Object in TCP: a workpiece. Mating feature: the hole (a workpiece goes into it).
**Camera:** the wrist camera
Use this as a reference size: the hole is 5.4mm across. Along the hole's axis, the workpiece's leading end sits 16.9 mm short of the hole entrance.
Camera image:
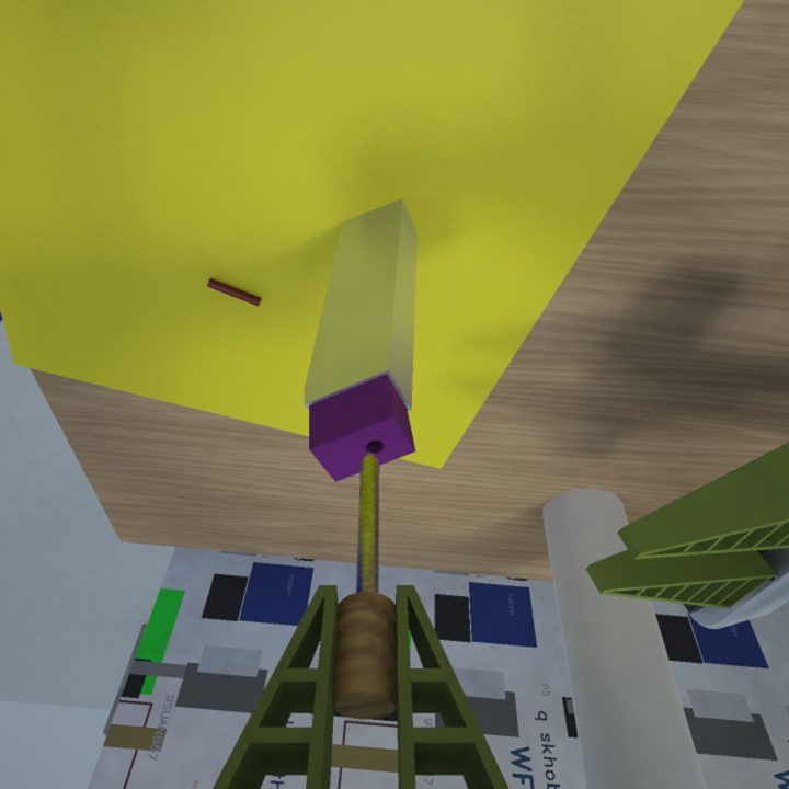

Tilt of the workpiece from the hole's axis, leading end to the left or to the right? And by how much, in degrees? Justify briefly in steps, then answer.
Leading end at (370, 455)
50 mm back along its center line: (366, 647)
If it were straight, that would be at (392, 646)
The difference has a component of 26.2 px to the left
At about 5.22 px/mm, that's 26.2 / 5.22 = 5.0 mm
Its rear end leans asin(5.0 / 50) = 6° that way, so its leading end points to the right
Answer: 6° right

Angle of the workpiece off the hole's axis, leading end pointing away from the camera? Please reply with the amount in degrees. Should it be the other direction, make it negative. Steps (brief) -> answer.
If it were straight, the workpiece would be seen about 47° from end-on
It's seen about 47° from end-on
Its rear end leans 47 - 47 = 0°
Answer: 0

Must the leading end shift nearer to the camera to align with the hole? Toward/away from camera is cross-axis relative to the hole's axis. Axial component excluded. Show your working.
Leading end at (370, 455), hole at (375, 447)
Gap along the axis ≈ 16.9 mm
Pushed straight in, it lands at (365, 412)
Its miss has a component of 36.4 px nearer to the camera
Scale that way ≈ 2.43 px/mm
Offset = 36.4 / 2.43 = 15.0 mm
Answer: no

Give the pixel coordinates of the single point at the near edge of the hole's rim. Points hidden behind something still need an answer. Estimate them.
(374, 441)

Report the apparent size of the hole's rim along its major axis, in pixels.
18

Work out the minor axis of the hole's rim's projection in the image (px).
12

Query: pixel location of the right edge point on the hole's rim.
(384, 446)

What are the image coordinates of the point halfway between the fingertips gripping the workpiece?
(366, 598)

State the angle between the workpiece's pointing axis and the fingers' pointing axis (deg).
0

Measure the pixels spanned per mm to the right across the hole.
3.3

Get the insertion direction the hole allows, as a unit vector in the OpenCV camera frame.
[-0.10, -0.65, 0.75]

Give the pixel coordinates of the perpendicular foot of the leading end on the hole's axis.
(380, 491)
